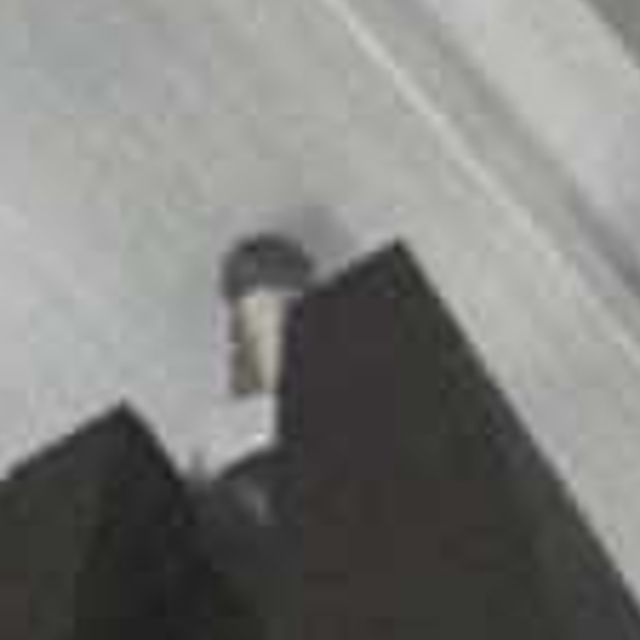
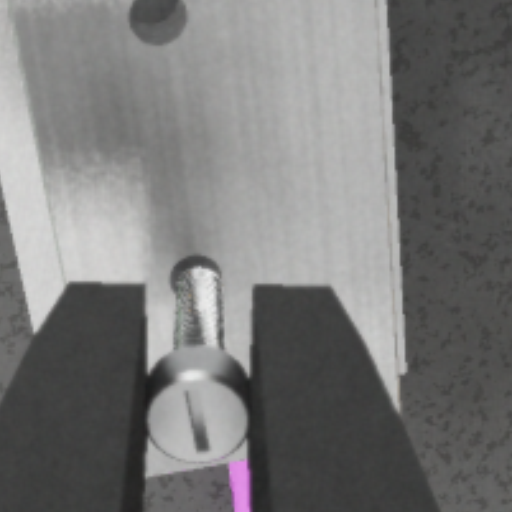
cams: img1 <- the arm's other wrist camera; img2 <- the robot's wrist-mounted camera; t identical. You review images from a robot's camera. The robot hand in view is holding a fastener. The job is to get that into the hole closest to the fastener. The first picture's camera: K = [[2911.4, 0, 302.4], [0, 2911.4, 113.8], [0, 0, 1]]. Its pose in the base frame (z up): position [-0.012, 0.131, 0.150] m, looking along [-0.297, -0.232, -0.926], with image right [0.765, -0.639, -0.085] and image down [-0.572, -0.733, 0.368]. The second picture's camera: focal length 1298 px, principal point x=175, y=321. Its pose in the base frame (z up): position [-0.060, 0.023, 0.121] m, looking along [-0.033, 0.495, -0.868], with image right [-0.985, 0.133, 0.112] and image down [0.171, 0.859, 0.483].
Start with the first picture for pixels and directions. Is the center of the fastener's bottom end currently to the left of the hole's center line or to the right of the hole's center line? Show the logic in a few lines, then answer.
Tip at x=274, y=327, hole at x=268, y=279
Gap along the axis ≈ 4.3 mm
Pushed straight in, it lands at x=281, y=294
Its miss has a component of 15.8 px right
Scale that way ≈ 17.57 px/mm
Offset = 15.8 / 17.57 = 0.9 mm
=> Right
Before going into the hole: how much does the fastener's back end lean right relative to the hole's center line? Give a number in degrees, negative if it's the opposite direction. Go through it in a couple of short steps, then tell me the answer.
Tip at x=274, y=327
10 mm back along its center line: x=278, y=398
If it were straight, that would be at x=256, y=410
The difference has a component of 19.2 px right
At about 19.09 px/mm, that's 19.2 / 19.09 = 1.0 mm
Its back end leans asin(1.0 / 10) = 6° that way, so its tip points left
=> 6
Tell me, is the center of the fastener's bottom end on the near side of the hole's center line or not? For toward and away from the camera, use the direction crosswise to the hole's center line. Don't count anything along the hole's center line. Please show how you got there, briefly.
The first picture: tip at x=274, y=327, hole at x=268, y=279
The second picture: tip at x=199, y=287, hole at x=195, y=278
Let g be the gap along the axis, d the offset away from the first picture's camera, and s the offset to the right in the first picture
s ≈ 0.9 mm
In the first picture it looks 2.5 mm out along the axis: 0.43 g + 0.9 d - 0.01 s = 2.5
In the second picture it looks 1.0 mm out along the axis: 0.47 g - 0.47 d - 0.75 s = 1.0
Solving: g = 4.3 mm, d = 0.7 mm
=> No
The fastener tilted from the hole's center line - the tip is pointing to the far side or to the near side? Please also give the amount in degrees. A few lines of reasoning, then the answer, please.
If it were straight, the fastener would be seen about 26° from end-on
It's seen about 22° from end-on
Its back end leans 26 - 22 = 4° to the near side, so its tip points to the far side
=> Far side, 4 degrees
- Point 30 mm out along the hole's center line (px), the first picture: x=207, y=546
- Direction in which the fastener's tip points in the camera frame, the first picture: [-0.03, -0.30, 0.95]
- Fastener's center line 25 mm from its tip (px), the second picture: x=197, y=420
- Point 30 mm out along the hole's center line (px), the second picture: x=239, y=436
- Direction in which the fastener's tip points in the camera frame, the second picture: [0.02, -0.48, 0.88]
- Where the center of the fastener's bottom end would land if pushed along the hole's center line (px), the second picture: x=194, y=269
